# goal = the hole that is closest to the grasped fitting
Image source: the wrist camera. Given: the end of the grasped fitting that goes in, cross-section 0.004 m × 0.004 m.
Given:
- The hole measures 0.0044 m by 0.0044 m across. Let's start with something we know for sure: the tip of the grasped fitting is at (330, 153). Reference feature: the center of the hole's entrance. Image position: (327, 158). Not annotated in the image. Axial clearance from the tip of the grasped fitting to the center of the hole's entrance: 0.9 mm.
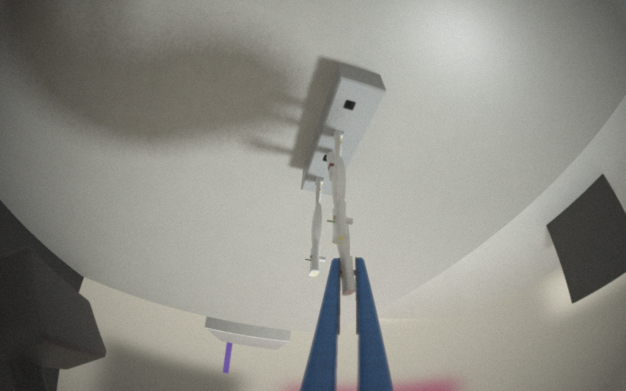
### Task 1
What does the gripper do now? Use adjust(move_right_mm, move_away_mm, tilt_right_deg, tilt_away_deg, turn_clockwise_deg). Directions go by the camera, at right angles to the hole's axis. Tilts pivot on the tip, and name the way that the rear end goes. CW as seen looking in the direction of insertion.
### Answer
adjust(-1.5, 4.7, -6, -2, 1)
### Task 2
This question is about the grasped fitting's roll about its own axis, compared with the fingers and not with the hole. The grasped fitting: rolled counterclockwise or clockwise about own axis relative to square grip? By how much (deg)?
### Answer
Hard to tell from this view: somewhere between 52 deg clockwise and 10 deg clockwise. A closer look or another angle would help.
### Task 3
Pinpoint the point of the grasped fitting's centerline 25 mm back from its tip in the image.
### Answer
(336, 191)
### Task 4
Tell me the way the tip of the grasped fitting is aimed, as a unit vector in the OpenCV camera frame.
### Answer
[-0.06, -0.80, 0.60]
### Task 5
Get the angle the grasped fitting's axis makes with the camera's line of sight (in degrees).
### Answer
44
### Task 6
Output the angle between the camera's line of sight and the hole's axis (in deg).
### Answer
43
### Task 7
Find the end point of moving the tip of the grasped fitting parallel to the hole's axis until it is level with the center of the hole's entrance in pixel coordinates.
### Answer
(330, 151)
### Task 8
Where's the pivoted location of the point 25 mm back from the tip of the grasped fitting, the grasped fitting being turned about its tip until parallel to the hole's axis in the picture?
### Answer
(330, 190)
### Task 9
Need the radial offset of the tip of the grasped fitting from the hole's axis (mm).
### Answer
5.0
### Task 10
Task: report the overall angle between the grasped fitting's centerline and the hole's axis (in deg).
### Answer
6
